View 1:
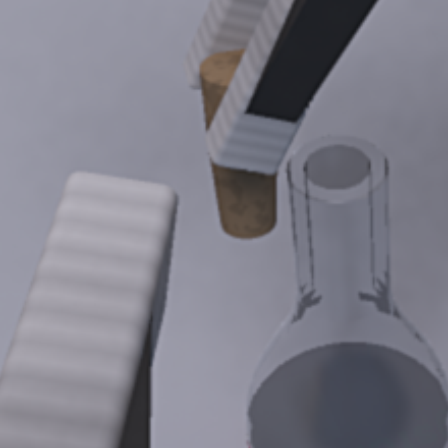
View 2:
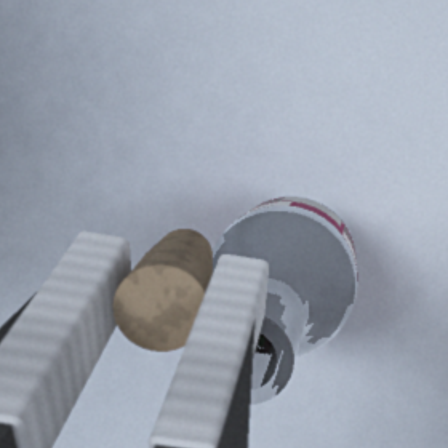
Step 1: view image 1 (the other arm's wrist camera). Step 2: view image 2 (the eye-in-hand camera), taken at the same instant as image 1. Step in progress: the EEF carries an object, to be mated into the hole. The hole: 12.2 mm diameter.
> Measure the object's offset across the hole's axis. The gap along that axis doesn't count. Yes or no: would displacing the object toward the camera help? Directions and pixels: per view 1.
No
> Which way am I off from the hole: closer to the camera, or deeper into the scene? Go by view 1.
Closer to the camera.
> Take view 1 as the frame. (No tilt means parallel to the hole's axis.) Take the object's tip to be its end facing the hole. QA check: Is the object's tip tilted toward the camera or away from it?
The tip is tilted 9° toward the camera.
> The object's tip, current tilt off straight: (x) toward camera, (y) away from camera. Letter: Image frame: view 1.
x
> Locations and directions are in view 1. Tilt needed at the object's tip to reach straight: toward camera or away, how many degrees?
Away, 9°
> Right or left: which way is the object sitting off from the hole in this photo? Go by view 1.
left
